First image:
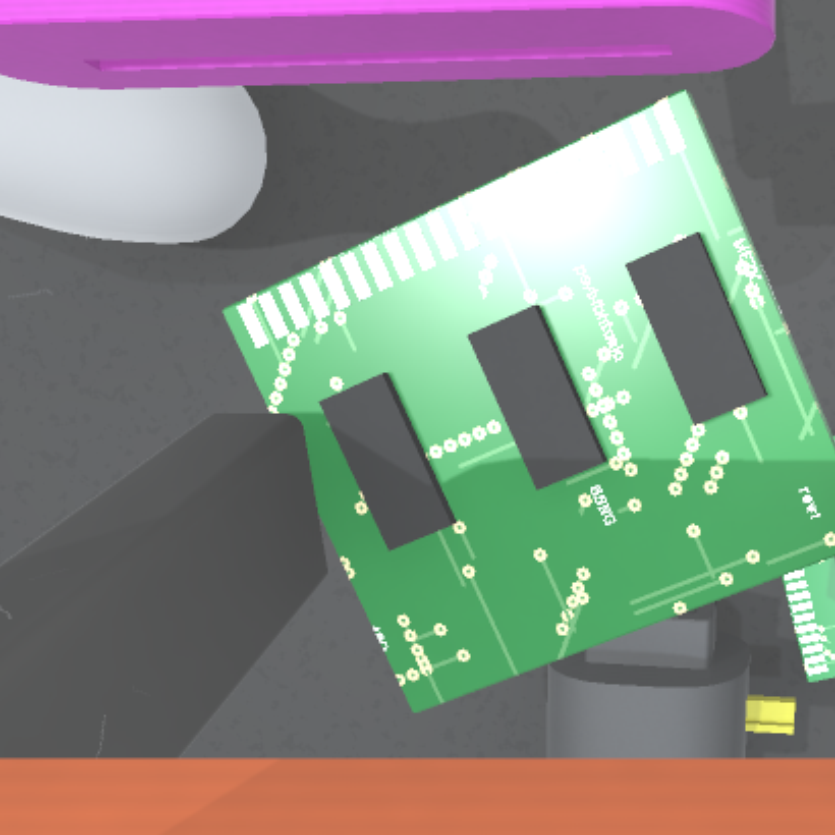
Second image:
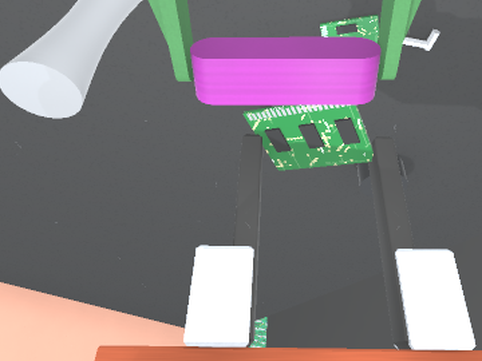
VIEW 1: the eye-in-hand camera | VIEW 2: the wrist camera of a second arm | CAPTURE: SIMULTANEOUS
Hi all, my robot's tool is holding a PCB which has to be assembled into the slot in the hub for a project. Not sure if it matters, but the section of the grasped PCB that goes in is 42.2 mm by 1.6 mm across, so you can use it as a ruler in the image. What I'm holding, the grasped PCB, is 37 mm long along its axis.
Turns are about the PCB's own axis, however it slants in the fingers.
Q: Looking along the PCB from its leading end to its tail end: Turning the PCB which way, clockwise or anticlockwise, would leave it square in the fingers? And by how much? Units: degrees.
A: anticlockwise, 9°
